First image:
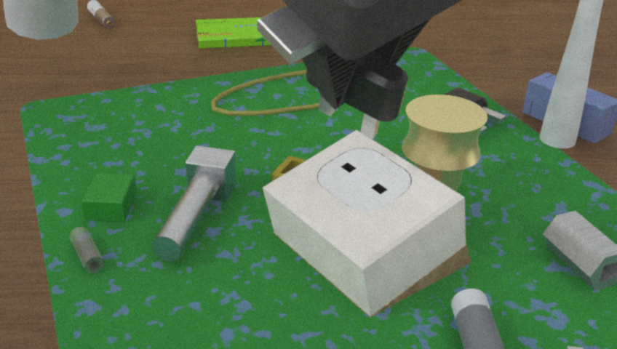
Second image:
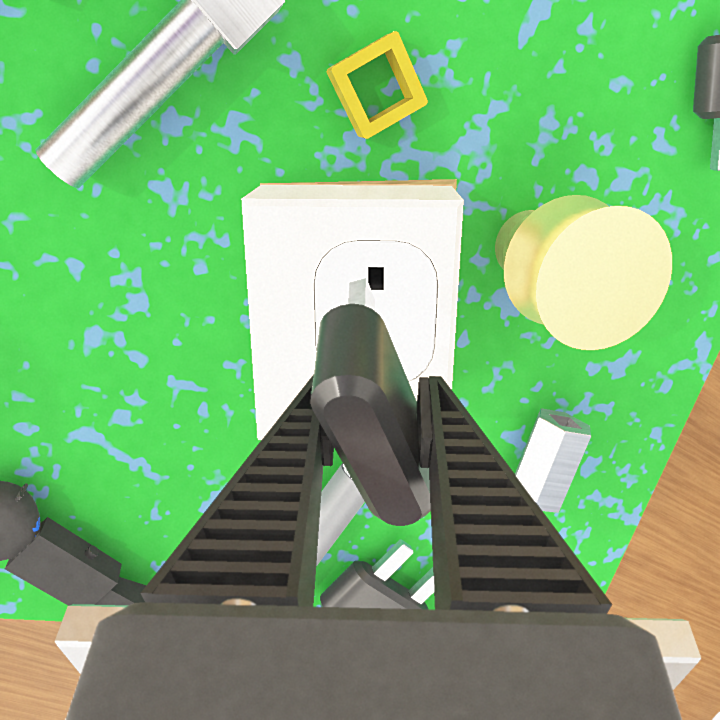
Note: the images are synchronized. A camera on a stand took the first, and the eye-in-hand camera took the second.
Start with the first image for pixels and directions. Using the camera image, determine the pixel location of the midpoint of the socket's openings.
(363, 177)
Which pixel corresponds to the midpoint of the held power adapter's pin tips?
(347, 122)
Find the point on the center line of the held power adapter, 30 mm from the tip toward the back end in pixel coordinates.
(354, 77)
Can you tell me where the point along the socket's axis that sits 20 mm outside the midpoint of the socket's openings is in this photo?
(358, 144)
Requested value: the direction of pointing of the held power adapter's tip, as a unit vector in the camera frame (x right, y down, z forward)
[-0.06, 0.56, 0.82]
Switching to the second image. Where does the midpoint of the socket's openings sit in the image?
(375, 316)
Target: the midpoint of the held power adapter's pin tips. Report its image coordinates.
(377, 325)
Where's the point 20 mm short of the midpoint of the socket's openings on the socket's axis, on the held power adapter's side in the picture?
(374, 340)
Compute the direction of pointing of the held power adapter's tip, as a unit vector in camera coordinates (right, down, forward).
[0.02, -0.66, 0.75]
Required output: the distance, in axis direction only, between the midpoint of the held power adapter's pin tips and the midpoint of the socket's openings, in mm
29 mm
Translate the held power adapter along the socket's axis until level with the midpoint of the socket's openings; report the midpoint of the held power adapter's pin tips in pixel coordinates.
(377, 292)
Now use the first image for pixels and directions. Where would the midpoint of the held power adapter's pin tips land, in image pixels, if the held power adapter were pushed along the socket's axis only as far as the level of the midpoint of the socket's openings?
(354, 170)
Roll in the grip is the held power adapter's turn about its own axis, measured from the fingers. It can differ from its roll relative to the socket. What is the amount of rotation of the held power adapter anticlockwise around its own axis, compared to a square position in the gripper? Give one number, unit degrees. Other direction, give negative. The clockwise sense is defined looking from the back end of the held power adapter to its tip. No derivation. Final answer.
19
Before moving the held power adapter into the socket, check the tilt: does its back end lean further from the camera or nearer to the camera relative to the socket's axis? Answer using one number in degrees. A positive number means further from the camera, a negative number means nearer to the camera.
-16
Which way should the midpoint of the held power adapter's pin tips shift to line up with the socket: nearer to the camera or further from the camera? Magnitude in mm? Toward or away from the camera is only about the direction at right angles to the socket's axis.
Nearer, 6 mm
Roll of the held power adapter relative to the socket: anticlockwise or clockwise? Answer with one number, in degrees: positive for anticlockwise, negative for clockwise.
19
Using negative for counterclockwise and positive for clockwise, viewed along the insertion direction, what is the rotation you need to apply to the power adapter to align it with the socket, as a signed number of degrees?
+19°
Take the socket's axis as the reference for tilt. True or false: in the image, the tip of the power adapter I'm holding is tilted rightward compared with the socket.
False
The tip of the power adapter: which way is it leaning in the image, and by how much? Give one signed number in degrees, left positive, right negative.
11°
